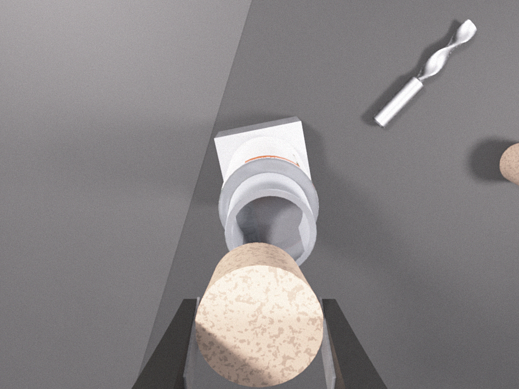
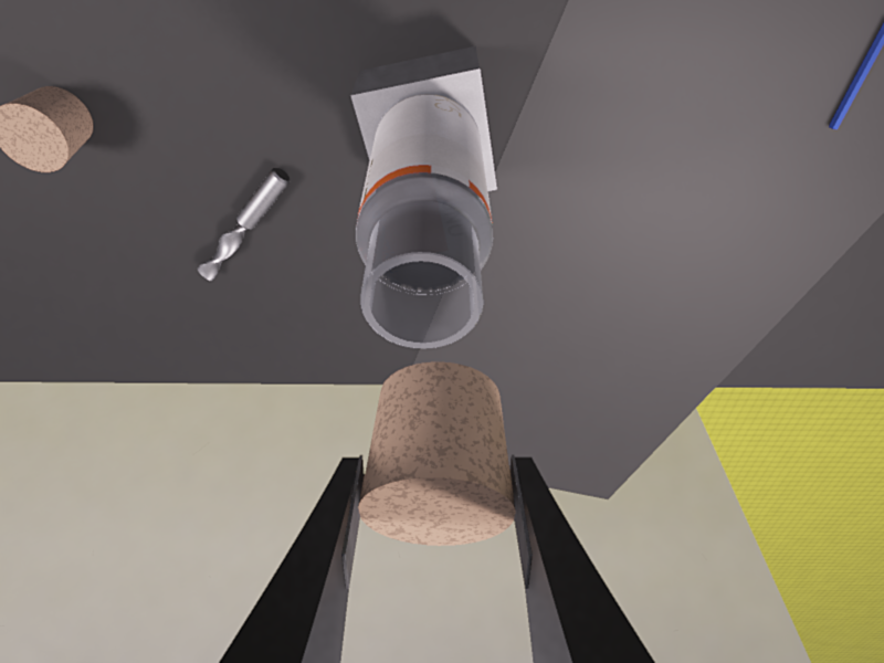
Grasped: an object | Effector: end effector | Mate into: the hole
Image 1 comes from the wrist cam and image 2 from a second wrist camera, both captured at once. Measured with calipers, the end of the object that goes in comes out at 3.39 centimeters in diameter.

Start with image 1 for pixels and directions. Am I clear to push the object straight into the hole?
No. Swing the object's back end 7° further from the camera, pivoting on its leading end. Shift the object 0.60 cm to the right and 0.33 cm nearer to the camera. Then guide it straight in.

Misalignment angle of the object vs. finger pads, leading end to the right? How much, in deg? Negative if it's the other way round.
-1

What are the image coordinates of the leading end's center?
[257, 287]

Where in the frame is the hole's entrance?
[270, 233]

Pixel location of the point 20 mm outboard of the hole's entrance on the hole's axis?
[272, 250]

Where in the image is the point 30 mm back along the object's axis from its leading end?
[259, 324]

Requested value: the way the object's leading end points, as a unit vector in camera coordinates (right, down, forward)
[-0.02, -0.15, 0.99]

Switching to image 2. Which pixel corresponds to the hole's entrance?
[421, 304]

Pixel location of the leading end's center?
[439, 399]

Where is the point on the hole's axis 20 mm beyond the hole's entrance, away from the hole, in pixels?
[420, 345]

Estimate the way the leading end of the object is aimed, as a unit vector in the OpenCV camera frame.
[0.02, -0.74, 0.68]

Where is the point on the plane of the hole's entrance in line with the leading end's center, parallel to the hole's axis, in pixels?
[439, 296]

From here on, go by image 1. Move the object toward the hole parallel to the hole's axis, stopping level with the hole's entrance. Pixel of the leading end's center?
[257, 241]

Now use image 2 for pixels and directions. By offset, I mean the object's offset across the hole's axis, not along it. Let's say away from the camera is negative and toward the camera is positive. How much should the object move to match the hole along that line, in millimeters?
-3.6 mm

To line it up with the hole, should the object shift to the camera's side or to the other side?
the other side

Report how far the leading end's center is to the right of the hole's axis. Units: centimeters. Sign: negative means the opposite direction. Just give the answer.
0.58

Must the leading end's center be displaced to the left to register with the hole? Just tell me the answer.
yes
